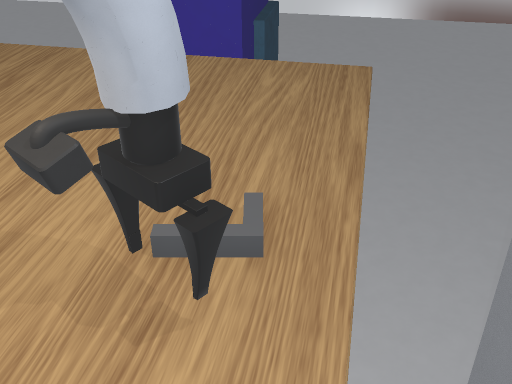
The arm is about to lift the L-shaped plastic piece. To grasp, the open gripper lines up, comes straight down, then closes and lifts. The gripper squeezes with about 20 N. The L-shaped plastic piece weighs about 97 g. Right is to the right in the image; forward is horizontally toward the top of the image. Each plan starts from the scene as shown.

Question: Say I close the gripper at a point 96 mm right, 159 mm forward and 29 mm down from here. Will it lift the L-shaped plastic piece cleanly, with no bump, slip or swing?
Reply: No.

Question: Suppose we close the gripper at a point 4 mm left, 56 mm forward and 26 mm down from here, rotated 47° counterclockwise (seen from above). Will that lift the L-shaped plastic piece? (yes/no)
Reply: no

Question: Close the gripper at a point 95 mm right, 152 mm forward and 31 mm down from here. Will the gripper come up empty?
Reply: Yes.

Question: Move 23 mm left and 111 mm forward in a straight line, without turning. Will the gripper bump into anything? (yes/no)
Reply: no

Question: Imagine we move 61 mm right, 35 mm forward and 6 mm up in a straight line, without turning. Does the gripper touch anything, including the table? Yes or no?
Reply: No

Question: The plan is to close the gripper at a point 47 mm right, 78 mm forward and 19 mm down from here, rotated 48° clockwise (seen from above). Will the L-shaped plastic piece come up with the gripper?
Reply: Yes.

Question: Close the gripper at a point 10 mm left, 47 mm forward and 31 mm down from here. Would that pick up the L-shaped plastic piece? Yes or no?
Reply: No

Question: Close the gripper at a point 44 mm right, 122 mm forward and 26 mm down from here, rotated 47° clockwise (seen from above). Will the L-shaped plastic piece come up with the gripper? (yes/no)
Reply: no
